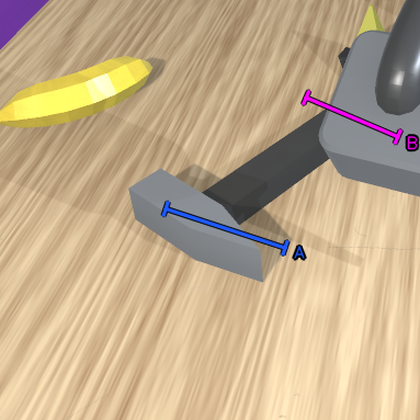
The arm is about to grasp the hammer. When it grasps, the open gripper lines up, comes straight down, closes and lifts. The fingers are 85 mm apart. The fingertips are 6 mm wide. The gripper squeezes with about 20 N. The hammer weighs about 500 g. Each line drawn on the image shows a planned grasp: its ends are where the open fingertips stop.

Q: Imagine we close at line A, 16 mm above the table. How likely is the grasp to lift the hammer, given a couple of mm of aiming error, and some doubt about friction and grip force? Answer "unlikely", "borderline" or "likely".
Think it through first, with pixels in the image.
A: Open fingertips: (165, 208) and (285, 247)
Way in: a finger hits the hammer at (165, 193).
Answer: unlikely
